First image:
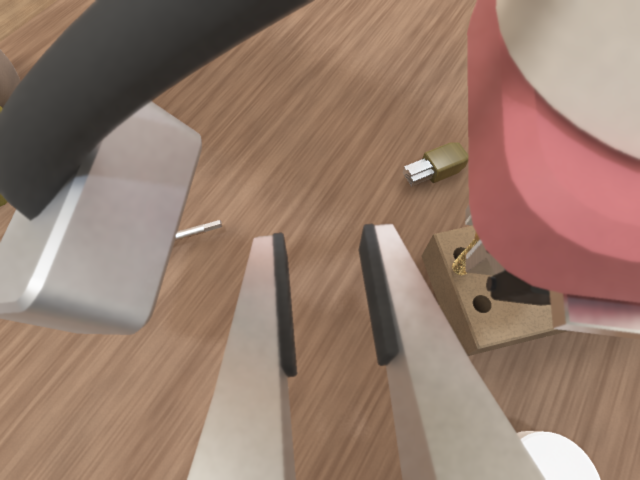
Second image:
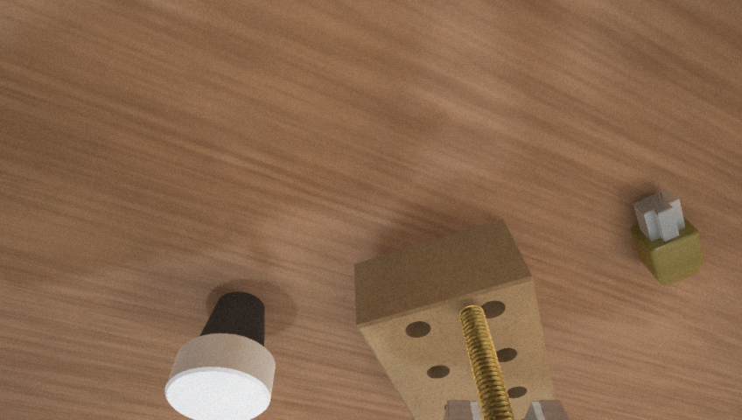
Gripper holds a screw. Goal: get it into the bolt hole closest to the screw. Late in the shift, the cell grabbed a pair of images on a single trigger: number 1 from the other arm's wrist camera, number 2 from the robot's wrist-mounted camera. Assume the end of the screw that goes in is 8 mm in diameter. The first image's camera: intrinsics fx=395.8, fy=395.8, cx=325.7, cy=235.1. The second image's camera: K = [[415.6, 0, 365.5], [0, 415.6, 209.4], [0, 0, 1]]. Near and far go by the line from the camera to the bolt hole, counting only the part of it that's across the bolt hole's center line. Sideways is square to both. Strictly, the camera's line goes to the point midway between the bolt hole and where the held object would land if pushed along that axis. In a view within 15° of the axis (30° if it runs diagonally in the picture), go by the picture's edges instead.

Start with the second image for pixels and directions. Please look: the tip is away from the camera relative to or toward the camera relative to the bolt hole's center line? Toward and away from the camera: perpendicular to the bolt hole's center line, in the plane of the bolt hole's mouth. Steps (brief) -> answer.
The second image: tip at [471, 312], bolt hole at [492, 309]
The first image: tip at [460, 267], bolt hole at [462, 255]
Let g be the gap along the axis, d the offset away from the second image's camera, and s the offset to the right in the second image
s ≈ -6.6 mm
In the second image it looks -1.1 mm out along the axis: 0.79 g + 0.61 d + 0.02 s = -1.1
In the first image it looks 2.9 mm across the axis (right is positive): 0.57 d - 0.82 s = 2.9
Solving: g = 2.2 mm, d = -4.4 mm
=> Toward
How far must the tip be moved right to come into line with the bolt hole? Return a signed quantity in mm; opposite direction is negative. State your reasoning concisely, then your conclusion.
Tip at [471, 312], bolt hole at [492, 309]
Gap along the axis ≈ 2.2 mm
Pushed straight in, it lands at [469, 306]
Its miss has a component of 20.4 px left
Scale that way ≈ 3.1 px/mm
Offset = 20.4 / 3.1 = 6.6 mm
=> 6.6
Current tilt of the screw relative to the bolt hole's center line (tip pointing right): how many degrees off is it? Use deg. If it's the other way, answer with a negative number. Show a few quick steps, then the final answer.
Tip at [471, 312]
30 mm back along its center line: [494, 401]
If it were straight, that would be at [499, 401]
The difference has a component of 4.9 px left
At about 3.84 px/mm, that's 4.9 / 3.84 = 1.3 mm
Its rear end leans asin(1.3 / 30) = 2° that way, so its tip points right
=> 2
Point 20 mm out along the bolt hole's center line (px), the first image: [475, 238]
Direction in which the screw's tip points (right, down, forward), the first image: [0.02, 0.38, 0.92]
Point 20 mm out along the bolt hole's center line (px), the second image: [512, 363]
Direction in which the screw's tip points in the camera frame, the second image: [0.00, -0.59, 0.81]
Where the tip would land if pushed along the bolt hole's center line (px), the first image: [458, 269]
